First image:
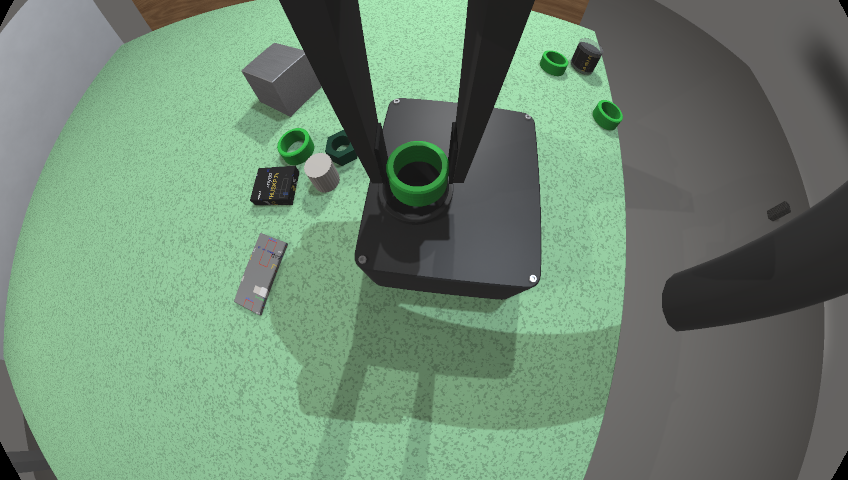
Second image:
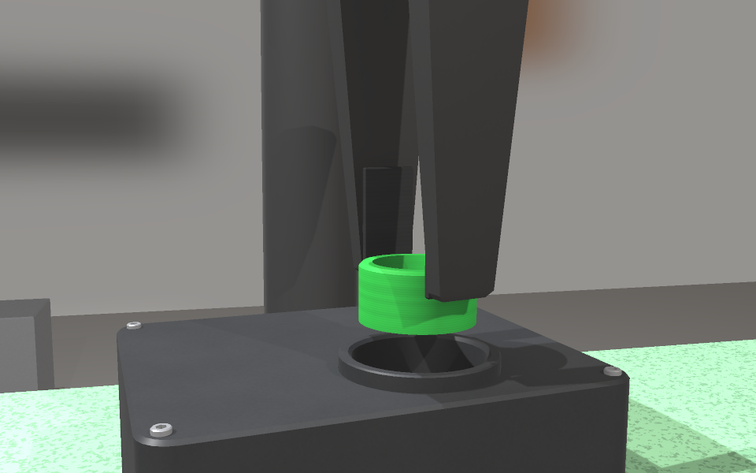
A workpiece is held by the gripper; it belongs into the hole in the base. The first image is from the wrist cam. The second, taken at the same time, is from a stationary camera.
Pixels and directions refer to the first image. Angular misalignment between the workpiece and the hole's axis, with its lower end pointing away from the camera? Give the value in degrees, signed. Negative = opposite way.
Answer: 0.3
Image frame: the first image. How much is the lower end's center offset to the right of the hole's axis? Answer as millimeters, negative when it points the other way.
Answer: 1.8
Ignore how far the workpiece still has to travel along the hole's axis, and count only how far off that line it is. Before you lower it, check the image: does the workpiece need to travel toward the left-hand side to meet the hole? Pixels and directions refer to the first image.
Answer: Yes
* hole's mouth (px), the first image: x=415, y=186
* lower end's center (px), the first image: x=418, y=180
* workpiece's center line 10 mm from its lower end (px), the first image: x=417, y=170
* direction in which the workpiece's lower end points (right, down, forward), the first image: [0.00, 0.32, 0.95]
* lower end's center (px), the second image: x=417, y=319
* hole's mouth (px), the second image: x=419, y=351
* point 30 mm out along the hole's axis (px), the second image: x=420, y=239
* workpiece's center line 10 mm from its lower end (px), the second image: x=417, y=283
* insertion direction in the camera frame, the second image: [0.00, 0.99, 0.13]
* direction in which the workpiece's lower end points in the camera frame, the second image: [-0.01, 0.99, 0.13]
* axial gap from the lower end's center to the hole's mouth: 8.0 mm
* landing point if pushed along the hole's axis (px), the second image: x=416, y=349
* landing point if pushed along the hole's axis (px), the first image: x=418, y=187
